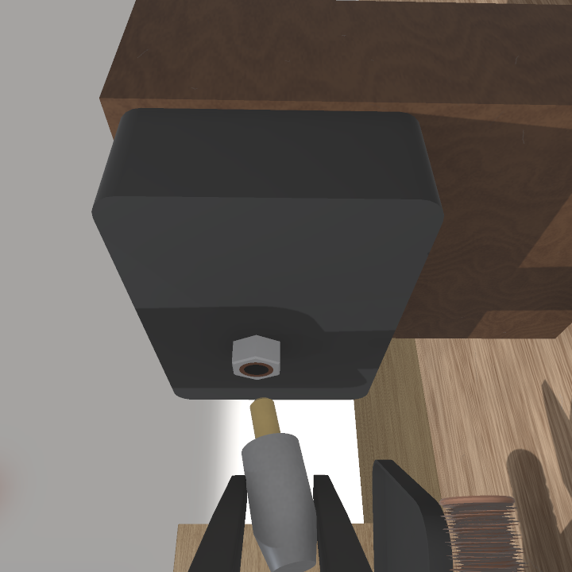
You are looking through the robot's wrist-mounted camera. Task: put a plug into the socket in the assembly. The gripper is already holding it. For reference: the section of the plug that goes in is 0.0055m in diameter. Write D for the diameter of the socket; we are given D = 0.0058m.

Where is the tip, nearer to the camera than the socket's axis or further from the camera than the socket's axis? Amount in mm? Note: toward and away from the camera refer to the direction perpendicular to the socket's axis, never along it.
nearer, 1.0 mm

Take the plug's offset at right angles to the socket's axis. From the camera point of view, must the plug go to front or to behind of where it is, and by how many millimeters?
To behind, 1.0 mm

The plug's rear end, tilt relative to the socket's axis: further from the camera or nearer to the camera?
nearer

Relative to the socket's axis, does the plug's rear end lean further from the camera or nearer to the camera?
nearer

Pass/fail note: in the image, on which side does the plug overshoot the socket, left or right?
Right
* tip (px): [261, 402]
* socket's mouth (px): [256, 369]
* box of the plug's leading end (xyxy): [252, 397, 269, 406]
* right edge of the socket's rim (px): [268, 370]
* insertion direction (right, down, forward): [-0.01, -0.82, 0.57]
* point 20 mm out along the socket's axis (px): [253, 457]
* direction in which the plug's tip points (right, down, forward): [-0.21, -0.69, 0.69]
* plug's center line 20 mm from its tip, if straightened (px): [259, 499]
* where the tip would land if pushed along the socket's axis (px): [262, 368]
